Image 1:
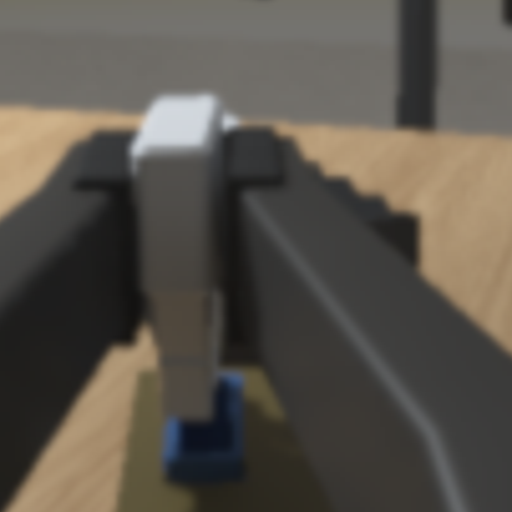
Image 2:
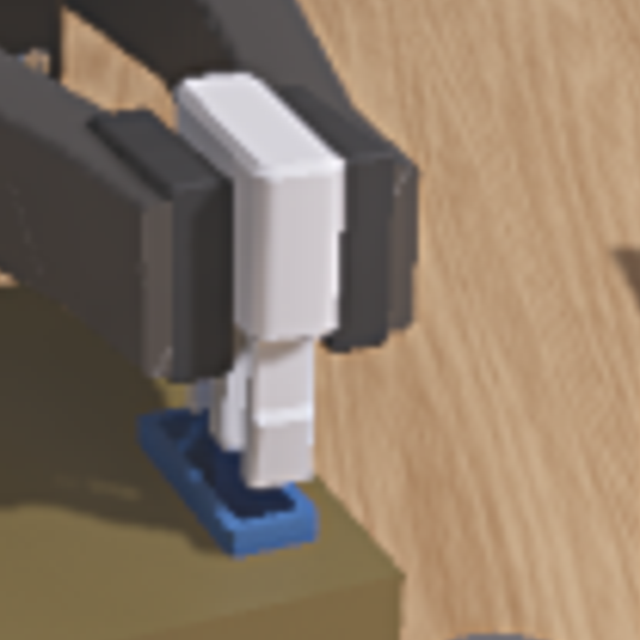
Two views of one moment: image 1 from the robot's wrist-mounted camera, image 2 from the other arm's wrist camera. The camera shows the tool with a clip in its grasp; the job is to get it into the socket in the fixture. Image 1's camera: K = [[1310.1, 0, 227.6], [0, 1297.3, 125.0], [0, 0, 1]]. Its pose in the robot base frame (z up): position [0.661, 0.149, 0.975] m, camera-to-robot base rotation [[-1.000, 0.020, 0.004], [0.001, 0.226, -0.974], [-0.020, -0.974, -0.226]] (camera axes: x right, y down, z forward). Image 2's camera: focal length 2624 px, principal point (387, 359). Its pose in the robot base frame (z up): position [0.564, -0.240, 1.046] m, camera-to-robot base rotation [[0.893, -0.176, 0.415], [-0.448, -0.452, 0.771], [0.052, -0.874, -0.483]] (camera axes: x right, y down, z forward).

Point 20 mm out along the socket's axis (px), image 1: (201, 274)
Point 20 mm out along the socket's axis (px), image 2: (229, 302)
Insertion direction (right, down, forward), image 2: [-0.05, 0.87, 0.48]
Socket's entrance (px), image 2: (225, 462)
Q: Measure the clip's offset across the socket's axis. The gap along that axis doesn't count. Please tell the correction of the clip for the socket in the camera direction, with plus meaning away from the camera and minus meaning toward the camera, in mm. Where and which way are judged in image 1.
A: -1.7 mm
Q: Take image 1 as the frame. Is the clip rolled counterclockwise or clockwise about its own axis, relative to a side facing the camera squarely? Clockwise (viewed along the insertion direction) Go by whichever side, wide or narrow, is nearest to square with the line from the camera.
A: Clockwise
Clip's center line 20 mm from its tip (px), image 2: (251, 273)
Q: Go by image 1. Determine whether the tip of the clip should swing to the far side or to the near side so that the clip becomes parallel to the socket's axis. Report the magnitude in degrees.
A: Near side, 2 deg
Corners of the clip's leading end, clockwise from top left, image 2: (185, 402), (242, 393), (310, 478), (250, 488)
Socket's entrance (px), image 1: (205, 413)
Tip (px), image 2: (246, 439)
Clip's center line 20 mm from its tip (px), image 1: (185, 247)
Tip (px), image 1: (192, 384)
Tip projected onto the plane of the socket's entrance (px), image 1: (193, 407)
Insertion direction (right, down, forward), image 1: [0.02, 0.97, 0.23]
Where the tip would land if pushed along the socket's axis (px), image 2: (245, 467)
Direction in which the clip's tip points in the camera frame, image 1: [0.04, 0.97, 0.26]
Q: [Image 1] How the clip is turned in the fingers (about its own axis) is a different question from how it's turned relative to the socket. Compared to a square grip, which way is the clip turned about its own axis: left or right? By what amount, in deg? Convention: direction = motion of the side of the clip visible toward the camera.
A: Left, 3 deg
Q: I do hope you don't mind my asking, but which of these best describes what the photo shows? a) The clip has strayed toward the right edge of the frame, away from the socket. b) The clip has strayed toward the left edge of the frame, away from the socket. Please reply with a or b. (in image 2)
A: a
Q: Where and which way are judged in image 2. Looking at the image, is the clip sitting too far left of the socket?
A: No
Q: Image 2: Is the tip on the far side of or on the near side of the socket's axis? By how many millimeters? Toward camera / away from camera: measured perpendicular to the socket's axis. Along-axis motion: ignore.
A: Near side, 0.8 mm
